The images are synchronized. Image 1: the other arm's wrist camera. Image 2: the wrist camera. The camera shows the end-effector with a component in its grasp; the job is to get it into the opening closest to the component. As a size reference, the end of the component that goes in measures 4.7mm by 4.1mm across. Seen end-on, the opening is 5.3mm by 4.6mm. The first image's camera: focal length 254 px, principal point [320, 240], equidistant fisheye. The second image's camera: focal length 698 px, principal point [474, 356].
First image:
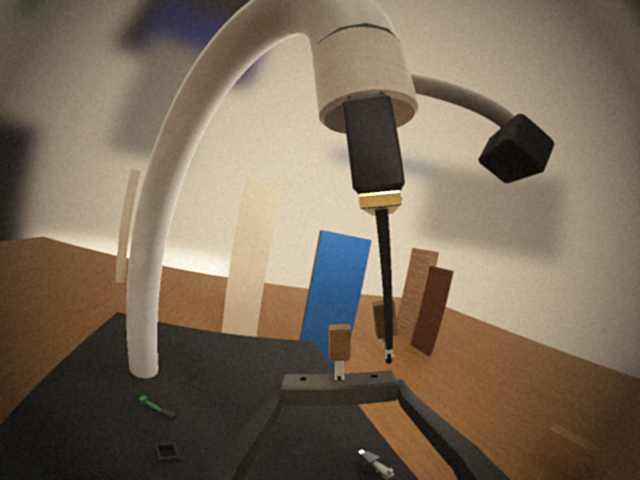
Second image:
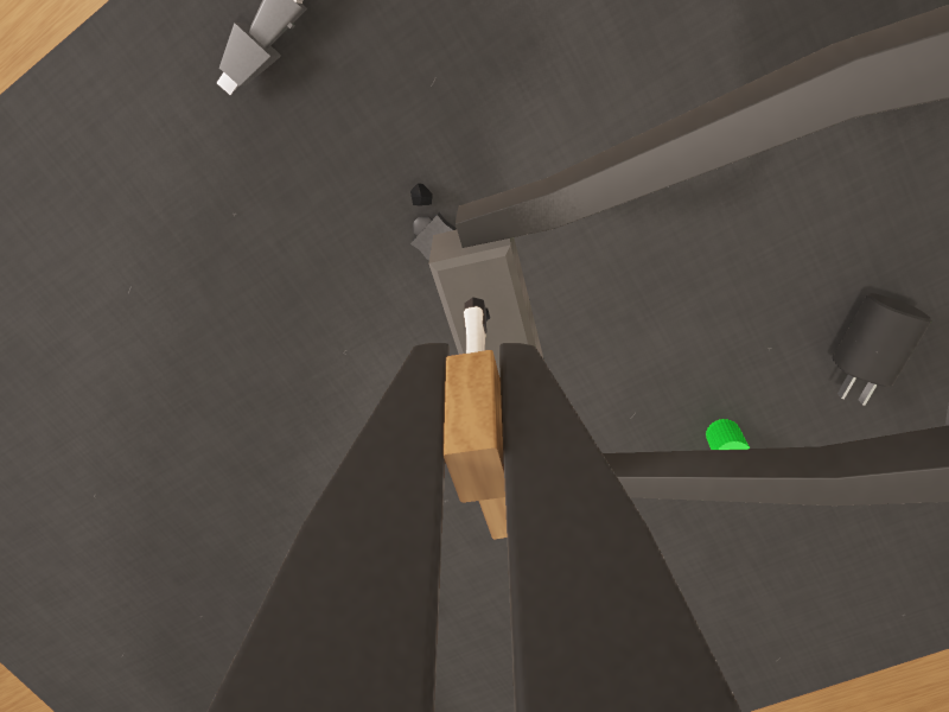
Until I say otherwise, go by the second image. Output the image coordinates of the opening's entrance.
[479, 315]
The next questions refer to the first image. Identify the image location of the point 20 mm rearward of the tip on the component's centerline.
[386, 336]
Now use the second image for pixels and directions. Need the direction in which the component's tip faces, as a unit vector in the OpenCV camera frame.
[-0.01, -0.69, 0.73]
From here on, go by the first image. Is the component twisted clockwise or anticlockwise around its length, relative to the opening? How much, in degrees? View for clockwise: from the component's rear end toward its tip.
clockwise, 3 deg
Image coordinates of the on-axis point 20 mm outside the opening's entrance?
[375, 351]
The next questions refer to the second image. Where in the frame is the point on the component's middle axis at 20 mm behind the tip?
[476, 373]
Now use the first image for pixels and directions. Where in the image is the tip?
[389, 362]
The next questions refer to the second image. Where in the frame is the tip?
[475, 305]
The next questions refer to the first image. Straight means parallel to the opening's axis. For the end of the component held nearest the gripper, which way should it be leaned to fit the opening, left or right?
right
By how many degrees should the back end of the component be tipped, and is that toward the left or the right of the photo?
9°, toward the right.
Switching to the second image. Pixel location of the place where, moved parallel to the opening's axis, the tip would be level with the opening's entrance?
[476, 279]
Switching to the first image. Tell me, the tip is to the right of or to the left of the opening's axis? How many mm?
right, 9.4 mm
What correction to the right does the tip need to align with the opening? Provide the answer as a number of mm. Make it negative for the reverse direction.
-9.4
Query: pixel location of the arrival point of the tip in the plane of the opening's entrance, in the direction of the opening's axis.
[387, 376]
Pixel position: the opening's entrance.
[374, 376]
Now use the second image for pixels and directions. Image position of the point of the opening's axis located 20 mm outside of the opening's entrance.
[477, 366]
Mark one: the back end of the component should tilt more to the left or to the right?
left
